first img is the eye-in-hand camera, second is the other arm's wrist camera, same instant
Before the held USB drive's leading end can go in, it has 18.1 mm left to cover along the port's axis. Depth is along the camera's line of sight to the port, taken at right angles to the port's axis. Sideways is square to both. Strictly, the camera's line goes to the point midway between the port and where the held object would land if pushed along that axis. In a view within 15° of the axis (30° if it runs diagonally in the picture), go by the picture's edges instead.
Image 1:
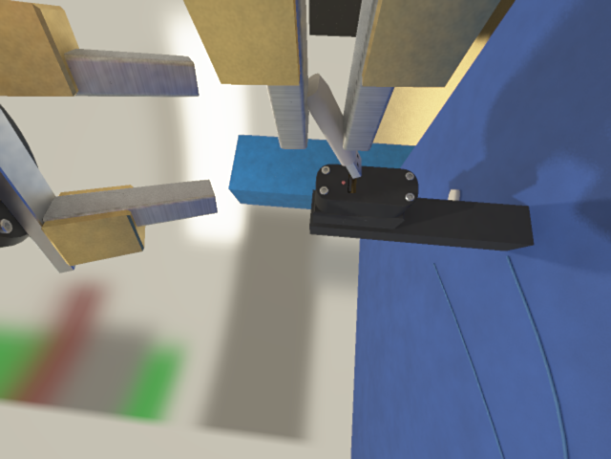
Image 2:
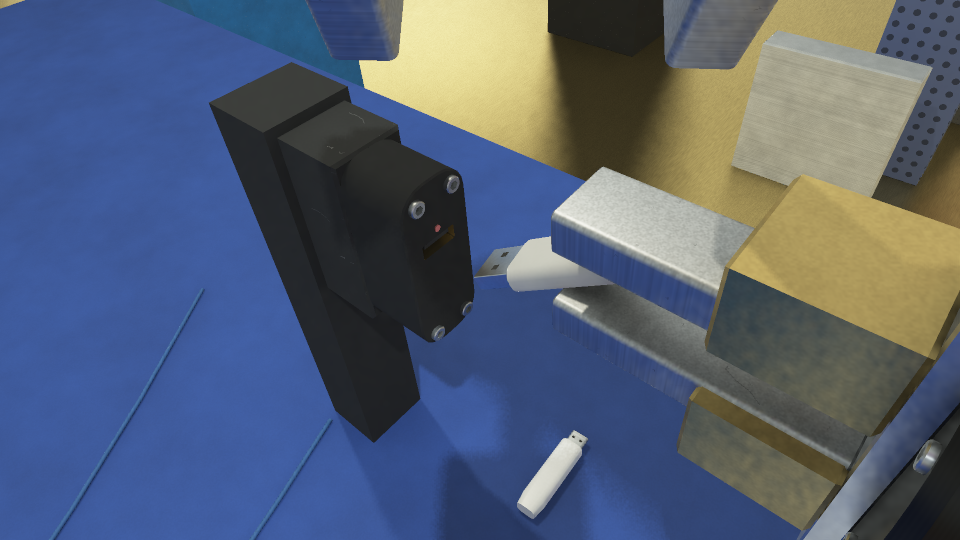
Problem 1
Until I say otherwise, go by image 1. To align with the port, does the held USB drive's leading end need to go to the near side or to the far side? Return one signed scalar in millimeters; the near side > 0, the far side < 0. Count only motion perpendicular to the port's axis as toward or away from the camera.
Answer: 0.0

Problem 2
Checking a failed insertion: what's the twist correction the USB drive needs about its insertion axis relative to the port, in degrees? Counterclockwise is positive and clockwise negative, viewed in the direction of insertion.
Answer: -3°

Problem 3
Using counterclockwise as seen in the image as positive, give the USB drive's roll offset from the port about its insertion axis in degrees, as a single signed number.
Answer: 3

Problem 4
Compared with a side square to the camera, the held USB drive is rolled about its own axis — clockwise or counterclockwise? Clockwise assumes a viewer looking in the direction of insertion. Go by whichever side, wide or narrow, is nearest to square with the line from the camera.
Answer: Clockwise

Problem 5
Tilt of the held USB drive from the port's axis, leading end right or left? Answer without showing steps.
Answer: Right

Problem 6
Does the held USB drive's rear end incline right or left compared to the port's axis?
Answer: Left

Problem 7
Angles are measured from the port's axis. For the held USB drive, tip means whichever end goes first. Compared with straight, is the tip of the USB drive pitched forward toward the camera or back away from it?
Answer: The tip is pitched forward toward the camera.

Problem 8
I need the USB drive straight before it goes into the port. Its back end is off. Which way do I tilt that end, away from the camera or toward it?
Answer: Toward the camera.
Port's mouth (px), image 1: [352, 183]
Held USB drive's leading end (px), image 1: [357, 168]
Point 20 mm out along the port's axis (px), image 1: [358, 166]
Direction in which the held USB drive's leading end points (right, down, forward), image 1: [0.50, 0.43, 0.75]
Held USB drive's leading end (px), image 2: [487, 269]
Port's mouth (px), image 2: [438, 242]
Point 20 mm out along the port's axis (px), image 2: [493, 272]
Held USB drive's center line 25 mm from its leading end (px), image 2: [565, 260]
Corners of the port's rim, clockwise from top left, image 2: [422, 247], [453, 223], [454, 236], [424, 260]
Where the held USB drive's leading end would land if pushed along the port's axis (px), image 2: [438, 241]
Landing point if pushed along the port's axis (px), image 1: [352, 183]
